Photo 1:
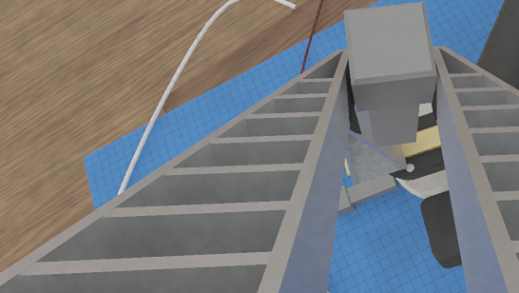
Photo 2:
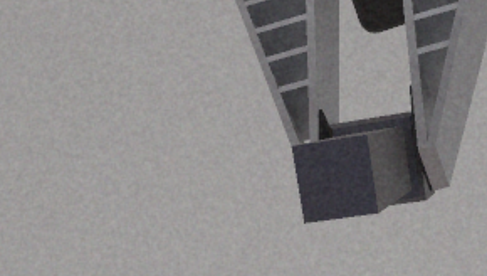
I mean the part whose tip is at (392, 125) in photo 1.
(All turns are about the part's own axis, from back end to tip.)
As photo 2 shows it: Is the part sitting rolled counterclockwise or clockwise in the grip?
clockwise
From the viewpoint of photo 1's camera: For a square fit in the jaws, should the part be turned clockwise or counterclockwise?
clockwise
